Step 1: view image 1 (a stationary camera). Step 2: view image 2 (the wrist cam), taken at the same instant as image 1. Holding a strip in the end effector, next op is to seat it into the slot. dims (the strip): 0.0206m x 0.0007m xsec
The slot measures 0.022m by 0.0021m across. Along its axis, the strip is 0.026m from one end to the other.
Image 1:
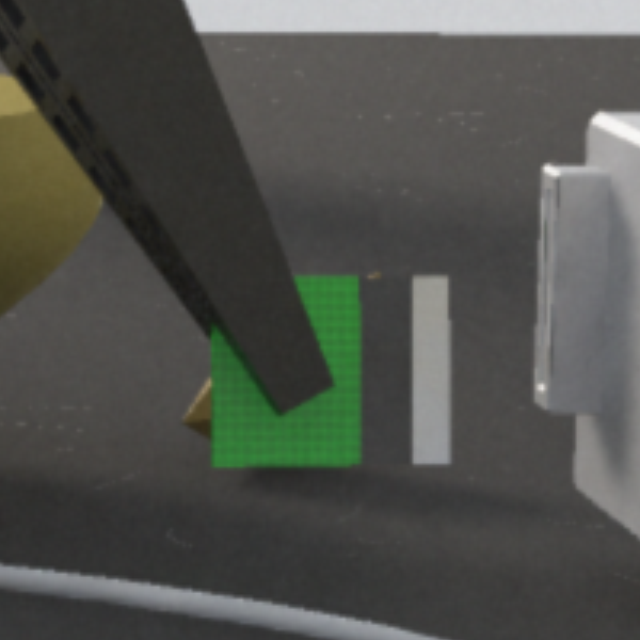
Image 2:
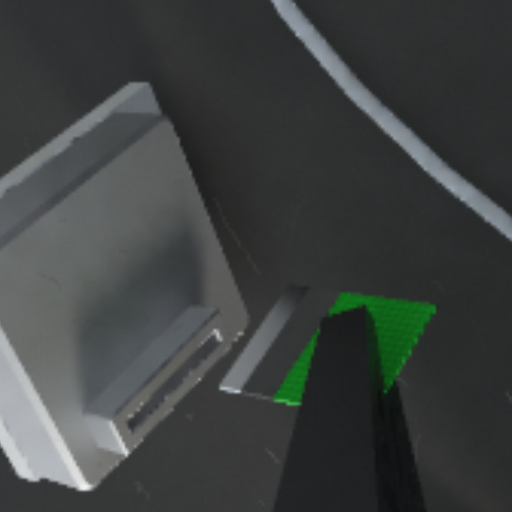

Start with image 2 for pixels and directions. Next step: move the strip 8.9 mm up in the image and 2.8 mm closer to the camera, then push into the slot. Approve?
Not yet. That move goes the wrong way. Twist the strip 10 degrees clockwise, as seen from its rear end. Shift the strip 8.9 mm down in the image and 2.8 mm closer to the camera. Then slide it straight in.
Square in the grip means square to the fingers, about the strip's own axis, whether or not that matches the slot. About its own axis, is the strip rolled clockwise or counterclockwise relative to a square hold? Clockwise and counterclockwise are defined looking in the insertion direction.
clockwise
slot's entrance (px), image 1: (544, 289)
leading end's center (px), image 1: (448, 369)
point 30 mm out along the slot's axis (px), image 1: (279, 289)
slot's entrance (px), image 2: (175, 380)
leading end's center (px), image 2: (256, 335)
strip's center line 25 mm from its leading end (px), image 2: (396, 359)
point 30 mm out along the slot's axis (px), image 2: (333, 414)
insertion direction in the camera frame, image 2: [-0.78, -0.11, 0.62]
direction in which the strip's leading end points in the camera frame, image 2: [-0.78, -0.11, 0.61]
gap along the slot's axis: 11.6 mm
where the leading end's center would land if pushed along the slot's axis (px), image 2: (199, 325)
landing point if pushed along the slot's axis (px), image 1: (550, 369)
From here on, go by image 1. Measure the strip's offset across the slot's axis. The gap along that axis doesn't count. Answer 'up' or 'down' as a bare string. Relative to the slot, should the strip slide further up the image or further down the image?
up
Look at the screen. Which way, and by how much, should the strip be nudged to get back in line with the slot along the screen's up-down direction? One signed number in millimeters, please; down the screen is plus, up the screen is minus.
-8.9 mm
